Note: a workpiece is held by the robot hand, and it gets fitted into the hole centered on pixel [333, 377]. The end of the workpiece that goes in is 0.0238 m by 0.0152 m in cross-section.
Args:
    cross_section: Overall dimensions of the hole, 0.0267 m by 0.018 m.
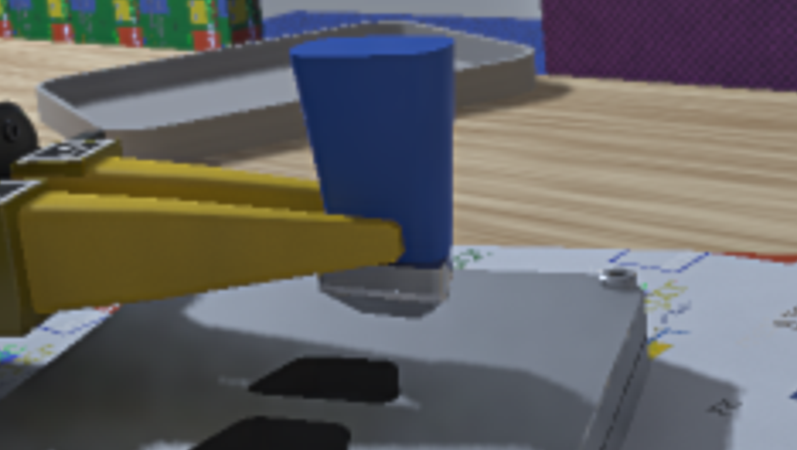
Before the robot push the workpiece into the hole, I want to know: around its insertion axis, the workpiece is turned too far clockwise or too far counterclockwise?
Too far clockwise
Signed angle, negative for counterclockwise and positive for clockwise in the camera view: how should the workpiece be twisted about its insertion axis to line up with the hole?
-8°
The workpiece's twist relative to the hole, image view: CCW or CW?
CW
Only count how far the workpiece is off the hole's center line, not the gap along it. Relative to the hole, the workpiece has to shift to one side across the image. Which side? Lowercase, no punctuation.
left
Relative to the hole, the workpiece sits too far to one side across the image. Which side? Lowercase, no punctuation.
right
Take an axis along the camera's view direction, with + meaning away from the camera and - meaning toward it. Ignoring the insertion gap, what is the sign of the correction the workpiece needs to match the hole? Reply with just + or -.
-
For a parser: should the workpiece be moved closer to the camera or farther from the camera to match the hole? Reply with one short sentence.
It should be moved closer to the camera.
